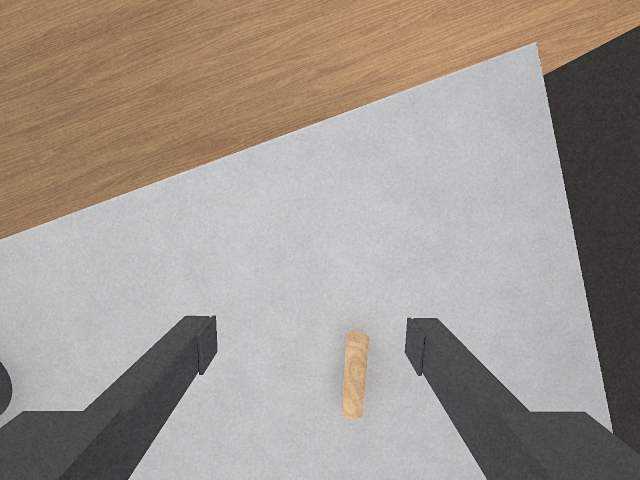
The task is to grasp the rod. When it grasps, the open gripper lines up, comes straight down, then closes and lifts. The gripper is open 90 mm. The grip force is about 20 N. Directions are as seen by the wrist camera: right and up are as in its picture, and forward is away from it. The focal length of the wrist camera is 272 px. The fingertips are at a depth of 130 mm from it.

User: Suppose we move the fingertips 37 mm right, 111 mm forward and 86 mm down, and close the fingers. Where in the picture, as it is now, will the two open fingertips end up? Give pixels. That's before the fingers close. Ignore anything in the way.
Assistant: (307, 387) and (408, 387)

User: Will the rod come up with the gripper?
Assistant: No
